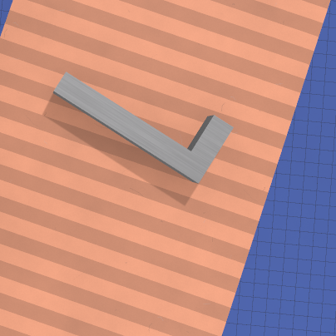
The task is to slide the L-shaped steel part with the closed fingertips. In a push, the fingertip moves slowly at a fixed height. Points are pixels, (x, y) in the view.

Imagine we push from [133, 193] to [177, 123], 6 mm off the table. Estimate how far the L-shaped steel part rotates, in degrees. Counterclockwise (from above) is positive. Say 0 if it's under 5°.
28
